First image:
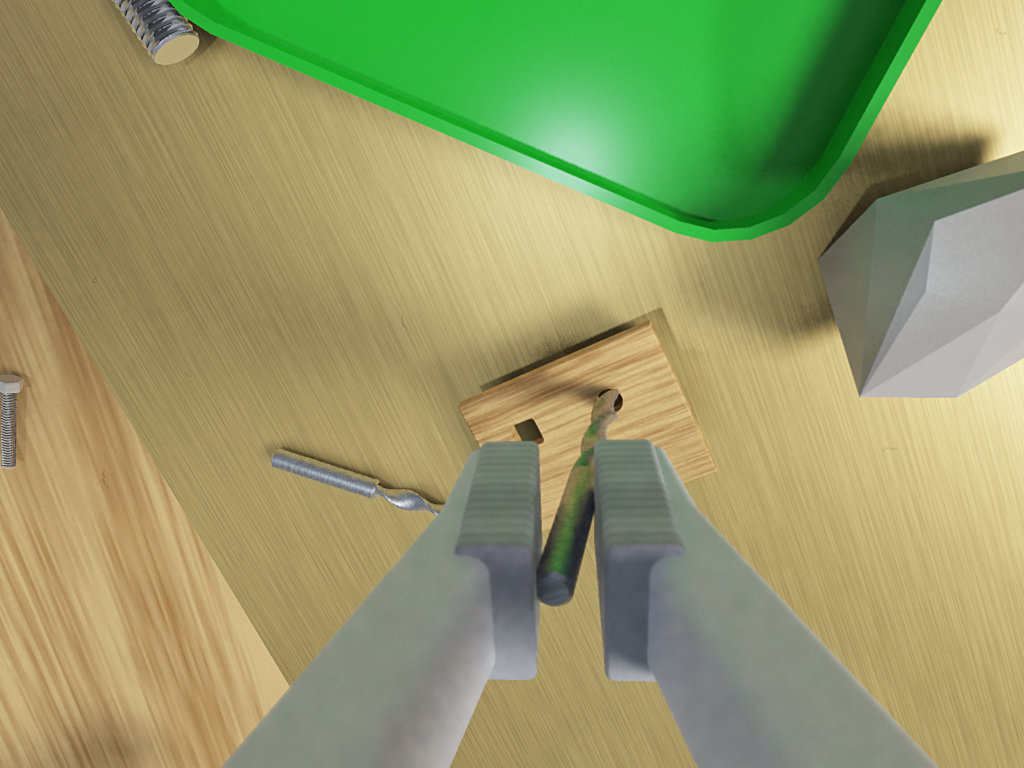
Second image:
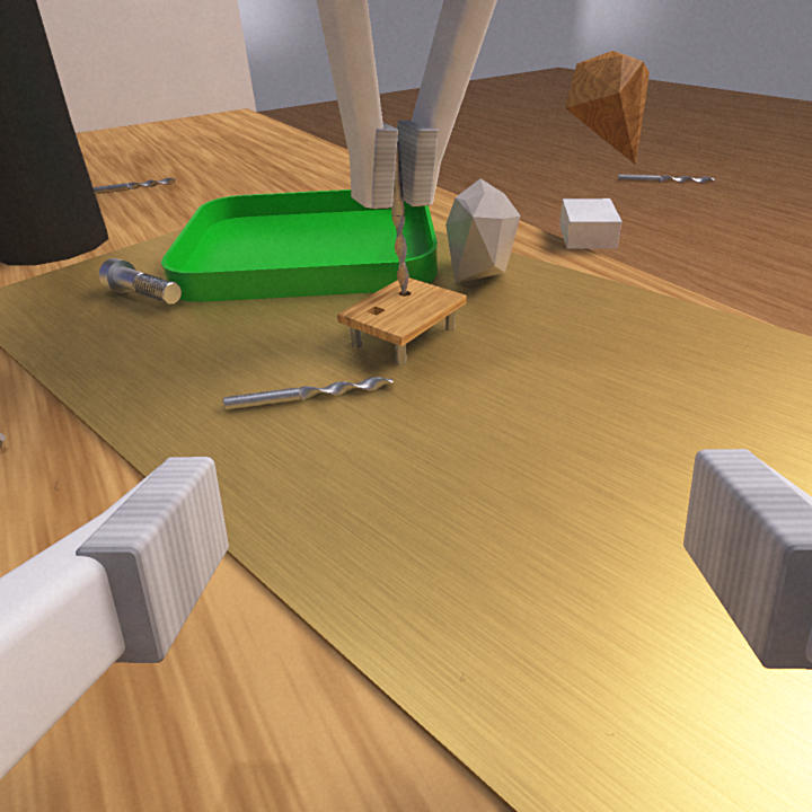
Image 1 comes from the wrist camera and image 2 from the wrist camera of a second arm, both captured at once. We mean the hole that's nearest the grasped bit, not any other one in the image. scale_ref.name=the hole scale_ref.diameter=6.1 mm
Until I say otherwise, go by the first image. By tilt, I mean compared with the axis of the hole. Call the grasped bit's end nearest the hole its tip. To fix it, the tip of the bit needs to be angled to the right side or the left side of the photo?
It needs to be angled to the left side.
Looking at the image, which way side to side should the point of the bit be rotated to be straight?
Left
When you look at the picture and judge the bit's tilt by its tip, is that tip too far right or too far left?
The tip is too far right.
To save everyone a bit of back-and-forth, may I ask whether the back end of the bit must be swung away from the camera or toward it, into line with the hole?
Toward
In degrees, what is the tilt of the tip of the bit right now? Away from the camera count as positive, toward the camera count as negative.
-2°
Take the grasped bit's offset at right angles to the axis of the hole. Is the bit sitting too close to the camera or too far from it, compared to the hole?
Too close
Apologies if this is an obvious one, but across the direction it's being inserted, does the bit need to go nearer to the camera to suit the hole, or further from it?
further
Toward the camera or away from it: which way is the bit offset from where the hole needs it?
Toward
